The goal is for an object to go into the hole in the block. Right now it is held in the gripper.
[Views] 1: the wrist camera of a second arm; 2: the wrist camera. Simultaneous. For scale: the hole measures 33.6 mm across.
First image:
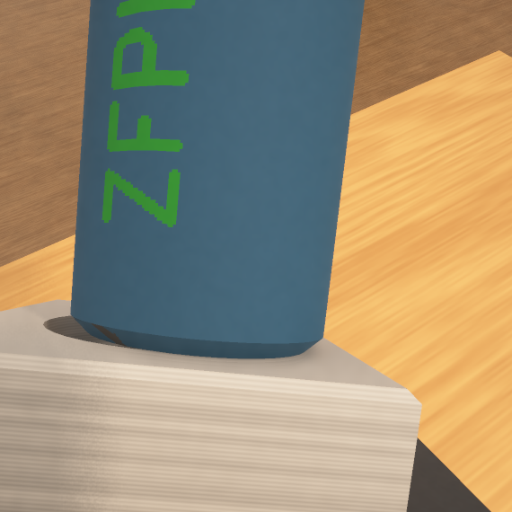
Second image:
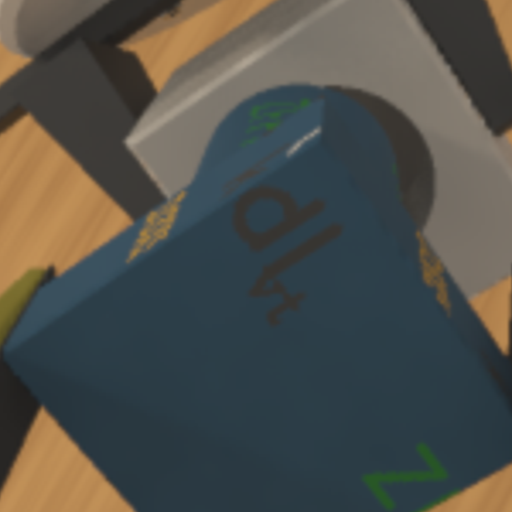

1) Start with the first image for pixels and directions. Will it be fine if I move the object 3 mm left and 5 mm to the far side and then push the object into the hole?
Yes. It's already straight, so go ahead.
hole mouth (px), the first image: (173, 330)
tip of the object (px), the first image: (198, 336)
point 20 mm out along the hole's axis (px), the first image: (186, 183)
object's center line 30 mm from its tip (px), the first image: (220, 95)
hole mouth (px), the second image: (333, 185)
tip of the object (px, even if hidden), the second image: (300, 175)
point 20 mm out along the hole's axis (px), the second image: (331, 227)
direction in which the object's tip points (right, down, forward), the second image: [0.00, -0.43, 0.90]
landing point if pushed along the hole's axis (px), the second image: (300, 175)
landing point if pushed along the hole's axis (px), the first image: (198, 337)
